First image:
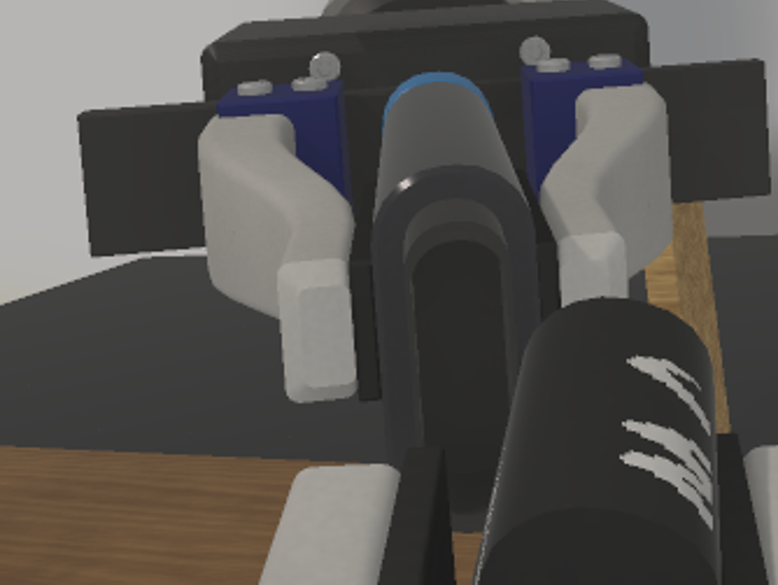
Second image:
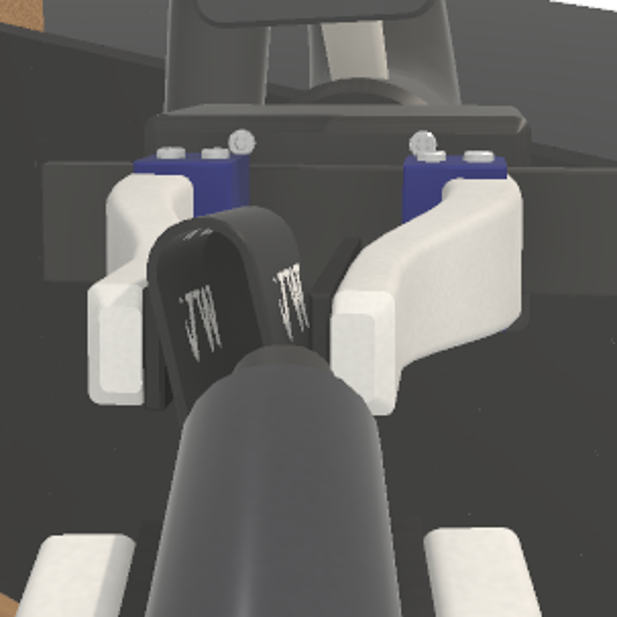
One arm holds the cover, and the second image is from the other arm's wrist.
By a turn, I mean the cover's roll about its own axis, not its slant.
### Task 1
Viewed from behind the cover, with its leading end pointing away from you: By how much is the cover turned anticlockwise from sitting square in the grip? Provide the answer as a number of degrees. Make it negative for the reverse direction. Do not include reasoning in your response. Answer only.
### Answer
-14
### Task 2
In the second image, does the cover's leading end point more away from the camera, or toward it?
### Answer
toward
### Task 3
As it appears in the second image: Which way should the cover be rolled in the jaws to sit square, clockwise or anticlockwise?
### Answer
clockwise
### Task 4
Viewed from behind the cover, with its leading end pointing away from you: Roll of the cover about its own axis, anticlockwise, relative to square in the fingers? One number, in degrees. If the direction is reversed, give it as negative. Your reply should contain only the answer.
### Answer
-14
